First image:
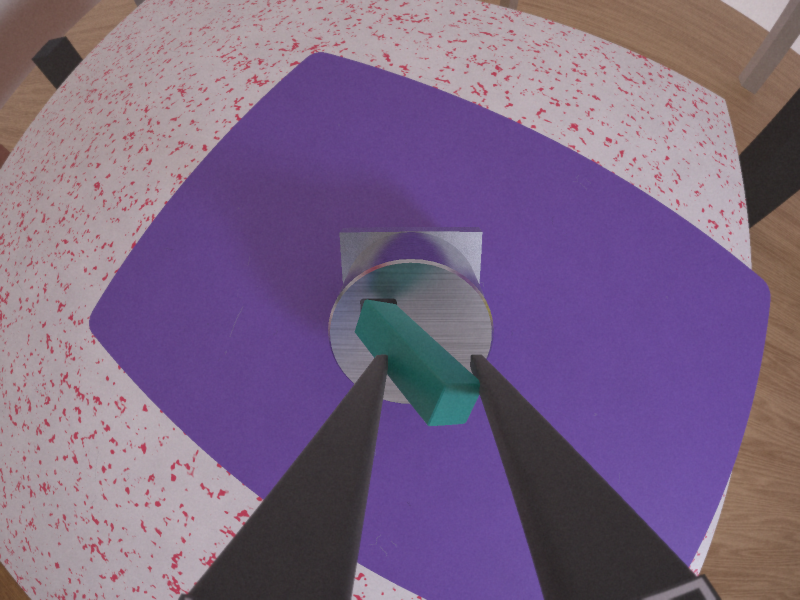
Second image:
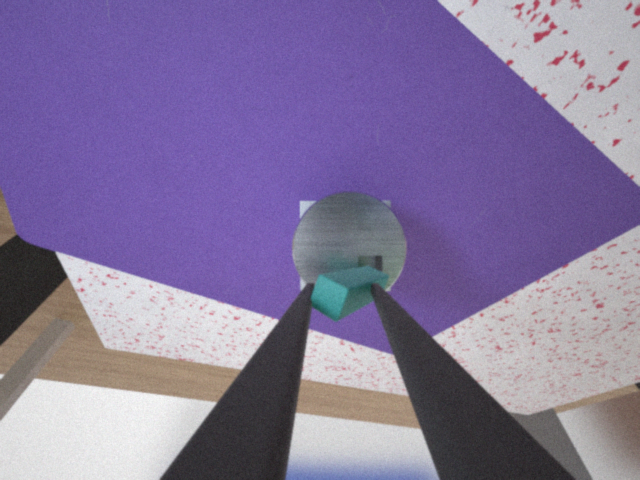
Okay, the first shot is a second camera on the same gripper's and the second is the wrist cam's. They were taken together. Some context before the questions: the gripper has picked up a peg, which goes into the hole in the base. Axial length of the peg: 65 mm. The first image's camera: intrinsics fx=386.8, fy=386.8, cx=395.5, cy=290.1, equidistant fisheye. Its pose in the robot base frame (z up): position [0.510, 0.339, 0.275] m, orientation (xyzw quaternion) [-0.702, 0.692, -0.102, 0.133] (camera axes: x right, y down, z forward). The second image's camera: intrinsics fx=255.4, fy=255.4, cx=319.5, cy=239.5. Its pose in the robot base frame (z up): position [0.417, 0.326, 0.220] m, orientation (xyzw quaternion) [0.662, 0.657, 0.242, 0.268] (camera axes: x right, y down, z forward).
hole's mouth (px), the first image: (378, 315)
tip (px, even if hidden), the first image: (375, 318)
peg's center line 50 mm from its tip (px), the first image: (433, 380)
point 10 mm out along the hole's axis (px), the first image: (377, 324)
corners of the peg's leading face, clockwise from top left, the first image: (365, 299), (395, 304), (385, 335), (354, 332)
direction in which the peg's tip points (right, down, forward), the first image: [-0.44, -0.37, 0.82]
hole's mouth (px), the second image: (370, 267)
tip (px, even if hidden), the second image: (374, 281)
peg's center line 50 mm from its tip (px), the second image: (341, 292)
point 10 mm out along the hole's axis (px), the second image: (372, 269)
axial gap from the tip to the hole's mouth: 18.2 mm
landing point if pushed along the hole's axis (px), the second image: (369, 277)
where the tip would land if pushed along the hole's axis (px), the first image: (378, 301)
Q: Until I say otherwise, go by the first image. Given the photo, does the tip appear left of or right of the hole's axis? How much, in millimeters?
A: left, 1.3 mm
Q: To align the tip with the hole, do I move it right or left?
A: right
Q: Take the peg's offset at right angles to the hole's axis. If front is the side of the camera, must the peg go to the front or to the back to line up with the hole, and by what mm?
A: To the back, 7.2 mm.
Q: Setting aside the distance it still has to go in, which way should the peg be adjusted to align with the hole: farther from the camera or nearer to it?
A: Farther
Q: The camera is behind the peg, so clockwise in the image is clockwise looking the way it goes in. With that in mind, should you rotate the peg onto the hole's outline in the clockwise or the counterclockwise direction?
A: Rotate it in the counterclockwise direction.
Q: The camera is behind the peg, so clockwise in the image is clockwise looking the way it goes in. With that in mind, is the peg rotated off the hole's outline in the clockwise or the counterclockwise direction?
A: It's rotated off in the clockwise direction.
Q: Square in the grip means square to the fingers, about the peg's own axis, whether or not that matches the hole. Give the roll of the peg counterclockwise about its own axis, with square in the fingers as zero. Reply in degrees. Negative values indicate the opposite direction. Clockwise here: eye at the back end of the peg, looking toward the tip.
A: -22
